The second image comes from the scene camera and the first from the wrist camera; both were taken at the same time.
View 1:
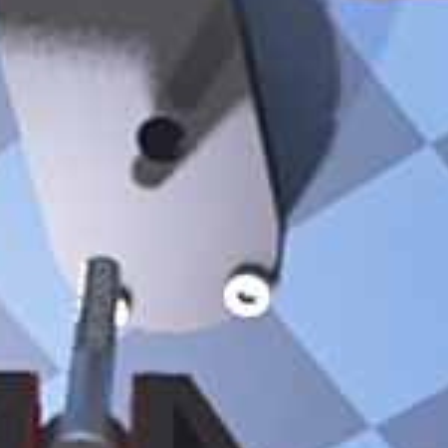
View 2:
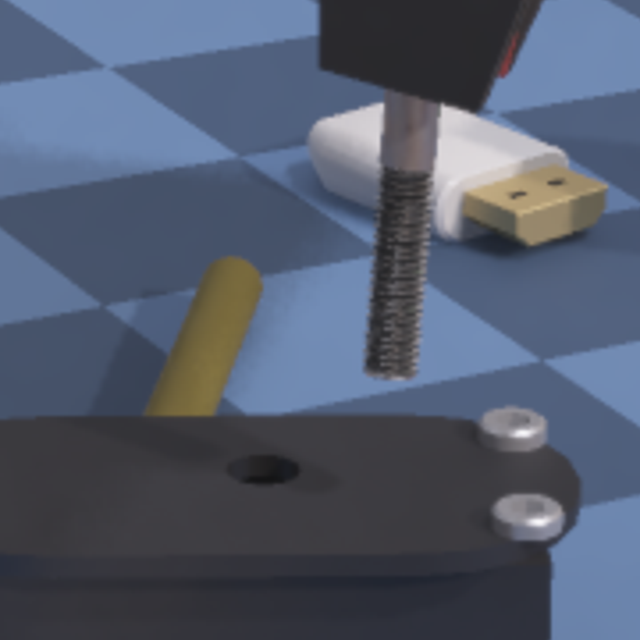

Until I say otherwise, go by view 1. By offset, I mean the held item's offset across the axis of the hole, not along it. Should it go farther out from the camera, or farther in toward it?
Farther in toward the camera, 13.2 mm.
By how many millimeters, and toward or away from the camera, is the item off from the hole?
13.2 mm away from the camera.
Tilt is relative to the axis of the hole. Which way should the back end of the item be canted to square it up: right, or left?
It should be canted left.
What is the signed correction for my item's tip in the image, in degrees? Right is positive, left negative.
7.9°
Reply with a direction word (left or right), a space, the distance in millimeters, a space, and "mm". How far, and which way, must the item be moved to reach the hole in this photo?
right 1.6 mm
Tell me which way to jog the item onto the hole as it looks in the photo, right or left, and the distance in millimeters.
Right, 1.6 millimeters
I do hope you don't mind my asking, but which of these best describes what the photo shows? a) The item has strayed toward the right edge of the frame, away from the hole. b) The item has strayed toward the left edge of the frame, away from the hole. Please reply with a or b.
b
